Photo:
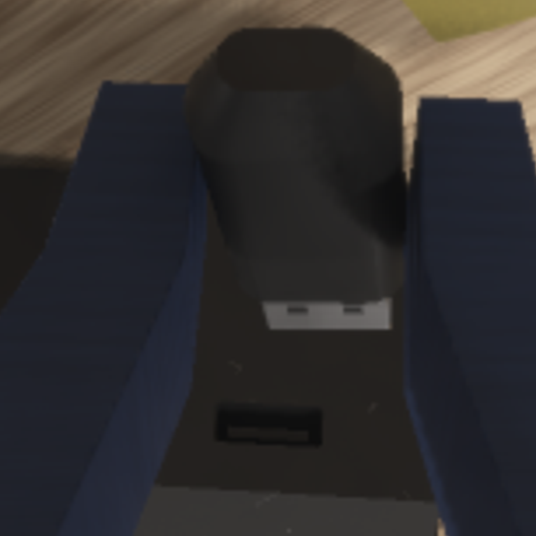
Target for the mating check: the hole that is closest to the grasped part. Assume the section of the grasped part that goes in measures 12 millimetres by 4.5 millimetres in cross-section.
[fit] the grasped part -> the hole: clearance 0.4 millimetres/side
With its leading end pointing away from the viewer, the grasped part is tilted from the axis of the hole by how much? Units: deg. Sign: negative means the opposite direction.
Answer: +9
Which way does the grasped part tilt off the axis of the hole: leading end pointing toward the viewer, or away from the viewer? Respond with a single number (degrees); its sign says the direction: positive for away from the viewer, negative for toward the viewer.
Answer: +9
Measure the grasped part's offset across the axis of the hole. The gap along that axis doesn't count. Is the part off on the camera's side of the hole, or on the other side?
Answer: the camera's side
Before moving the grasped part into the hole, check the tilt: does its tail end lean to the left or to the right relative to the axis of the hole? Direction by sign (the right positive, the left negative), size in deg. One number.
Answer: -5
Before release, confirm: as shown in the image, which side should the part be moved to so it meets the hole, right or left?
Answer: Left
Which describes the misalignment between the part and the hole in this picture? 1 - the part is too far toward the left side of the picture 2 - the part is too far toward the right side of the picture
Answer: 2
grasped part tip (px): [329, 309]
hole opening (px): [268, 424]
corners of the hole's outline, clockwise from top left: [216, 400], [323, 407], [321, 447], [212, 441]
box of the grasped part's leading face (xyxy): [268, 287, 390, 330]
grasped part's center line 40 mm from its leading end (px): [296, 123]
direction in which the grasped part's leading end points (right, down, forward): [0.06, 0.35, 0.94]
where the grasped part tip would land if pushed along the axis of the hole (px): [320, 445]
